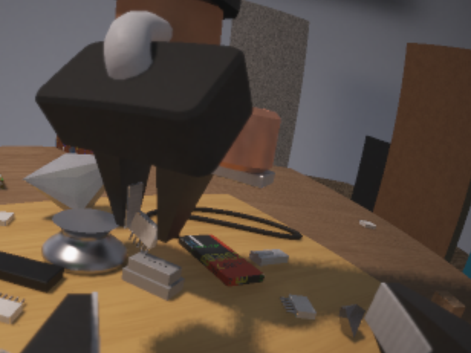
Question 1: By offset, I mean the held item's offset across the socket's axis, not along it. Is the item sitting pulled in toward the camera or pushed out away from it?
Pushed out away from the camera, 11 mm.
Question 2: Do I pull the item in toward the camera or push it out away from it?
Pull it in toward the camera, 11 mm.
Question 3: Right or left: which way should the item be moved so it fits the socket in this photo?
right
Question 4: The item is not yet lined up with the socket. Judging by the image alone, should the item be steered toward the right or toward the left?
Toward the right
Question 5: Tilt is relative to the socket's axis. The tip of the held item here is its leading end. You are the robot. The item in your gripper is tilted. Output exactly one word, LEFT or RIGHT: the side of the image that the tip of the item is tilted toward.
LEFT
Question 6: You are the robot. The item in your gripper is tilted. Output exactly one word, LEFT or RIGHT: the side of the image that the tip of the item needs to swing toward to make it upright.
RIGHT
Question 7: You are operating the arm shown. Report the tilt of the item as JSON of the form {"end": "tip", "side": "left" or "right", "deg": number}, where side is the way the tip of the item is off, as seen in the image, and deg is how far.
{"end": "tip", "side": "left", "deg": 16}
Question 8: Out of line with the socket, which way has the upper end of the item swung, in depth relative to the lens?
Toward the lens
